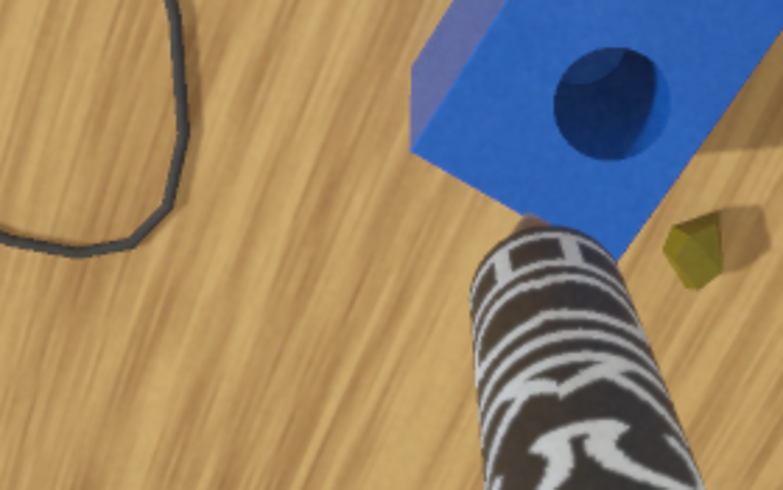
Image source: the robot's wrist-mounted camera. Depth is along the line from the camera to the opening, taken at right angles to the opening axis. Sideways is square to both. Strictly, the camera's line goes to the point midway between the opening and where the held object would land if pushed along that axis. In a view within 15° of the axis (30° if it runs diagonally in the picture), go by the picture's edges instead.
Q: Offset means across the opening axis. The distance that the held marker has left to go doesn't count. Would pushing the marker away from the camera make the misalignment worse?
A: Yes
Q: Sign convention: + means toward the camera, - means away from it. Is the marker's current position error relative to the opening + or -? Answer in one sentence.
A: The error is -.
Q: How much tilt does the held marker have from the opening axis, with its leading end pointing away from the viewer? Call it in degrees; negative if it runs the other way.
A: +4
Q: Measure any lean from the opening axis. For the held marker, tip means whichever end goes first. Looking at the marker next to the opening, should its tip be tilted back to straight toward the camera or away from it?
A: Its tip should be tilted back toward the camera.
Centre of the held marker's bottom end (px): x=528, y=219
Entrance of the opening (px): x=612, y=104
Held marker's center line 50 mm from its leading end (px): x=566, y=379
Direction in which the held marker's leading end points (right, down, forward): [0.01, -0.38, 0.92]
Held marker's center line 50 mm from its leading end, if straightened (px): x=568, y=413
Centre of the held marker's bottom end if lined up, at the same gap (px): x=644, y=171
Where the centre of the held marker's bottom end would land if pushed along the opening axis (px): x=512, y=146
